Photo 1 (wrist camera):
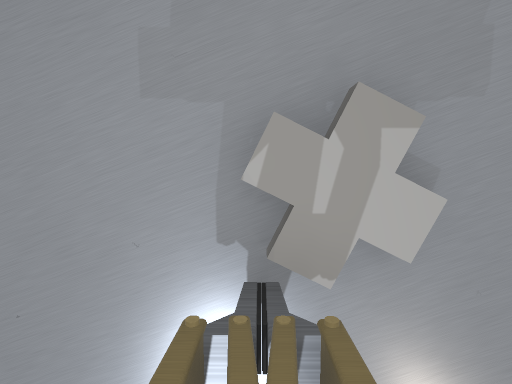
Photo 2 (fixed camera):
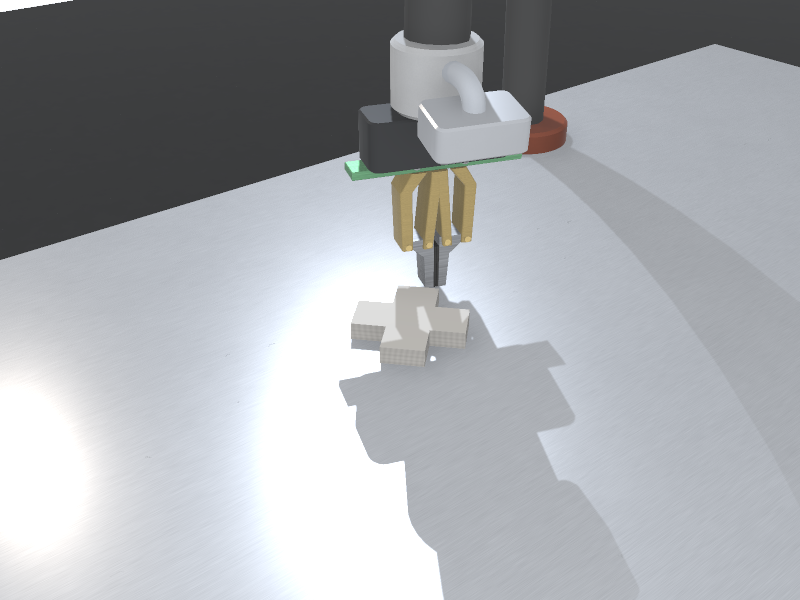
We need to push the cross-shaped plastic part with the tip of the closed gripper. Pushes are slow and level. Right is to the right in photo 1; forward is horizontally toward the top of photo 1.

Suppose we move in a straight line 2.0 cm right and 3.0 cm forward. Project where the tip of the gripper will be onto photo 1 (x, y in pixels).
(309, 233)

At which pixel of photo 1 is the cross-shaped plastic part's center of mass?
(340, 187)

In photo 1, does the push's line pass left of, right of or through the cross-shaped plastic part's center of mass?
Through it

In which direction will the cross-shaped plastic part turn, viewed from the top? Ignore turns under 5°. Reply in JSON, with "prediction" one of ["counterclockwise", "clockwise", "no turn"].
{"prediction": "no turn"}

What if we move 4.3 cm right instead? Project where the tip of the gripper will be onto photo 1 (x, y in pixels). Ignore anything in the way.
(359, 302)

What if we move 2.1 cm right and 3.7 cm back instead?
(307, 380)
